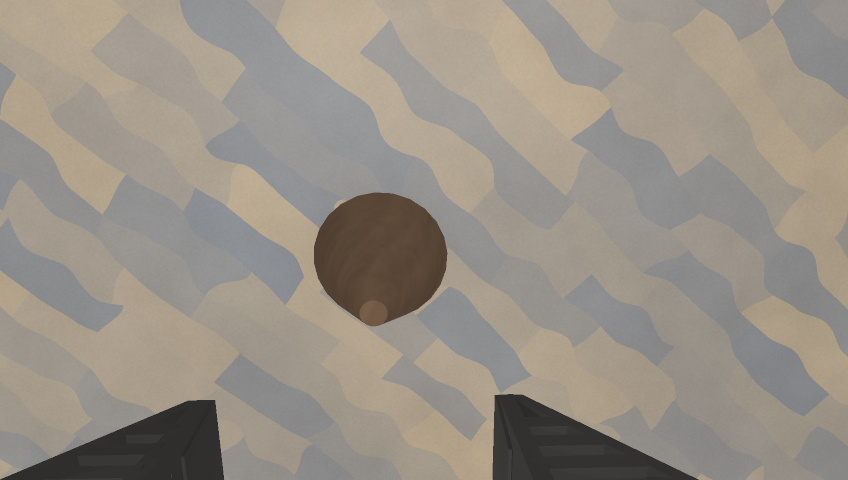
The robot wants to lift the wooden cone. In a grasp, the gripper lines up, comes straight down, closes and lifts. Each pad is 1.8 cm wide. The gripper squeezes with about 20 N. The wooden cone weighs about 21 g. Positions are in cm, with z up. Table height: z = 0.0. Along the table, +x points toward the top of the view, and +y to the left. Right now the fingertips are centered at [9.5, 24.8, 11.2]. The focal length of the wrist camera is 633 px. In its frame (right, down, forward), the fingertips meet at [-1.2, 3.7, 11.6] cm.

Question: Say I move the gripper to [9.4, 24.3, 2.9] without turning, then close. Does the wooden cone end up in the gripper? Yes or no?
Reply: Yes
